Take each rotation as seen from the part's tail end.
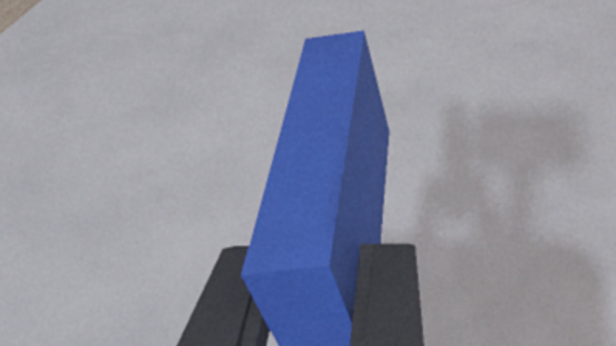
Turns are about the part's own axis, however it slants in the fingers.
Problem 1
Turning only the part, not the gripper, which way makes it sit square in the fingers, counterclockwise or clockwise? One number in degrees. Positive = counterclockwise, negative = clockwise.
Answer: -8
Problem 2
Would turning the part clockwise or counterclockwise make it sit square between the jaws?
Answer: Clockwise
